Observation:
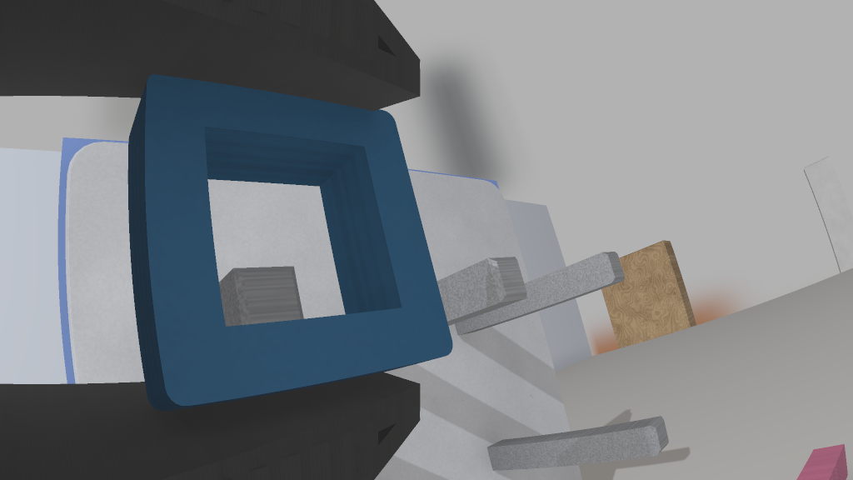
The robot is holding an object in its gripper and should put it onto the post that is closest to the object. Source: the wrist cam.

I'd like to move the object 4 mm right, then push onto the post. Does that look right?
Yes. It's already straight, so go ahead.
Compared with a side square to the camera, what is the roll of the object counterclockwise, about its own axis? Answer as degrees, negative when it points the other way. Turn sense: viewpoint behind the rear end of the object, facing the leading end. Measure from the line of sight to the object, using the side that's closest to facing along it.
-36
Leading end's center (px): [263, 256]
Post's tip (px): [273, 297]
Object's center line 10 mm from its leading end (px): [301, 223]
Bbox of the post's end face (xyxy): [244, 271, 301, 326]
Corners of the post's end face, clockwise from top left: [244, 273], [291, 271], [301, 321], [253, 326]
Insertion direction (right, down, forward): [-0.64, 0.35, 0.68]
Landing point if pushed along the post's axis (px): [247, 271]
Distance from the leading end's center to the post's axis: 5 mm
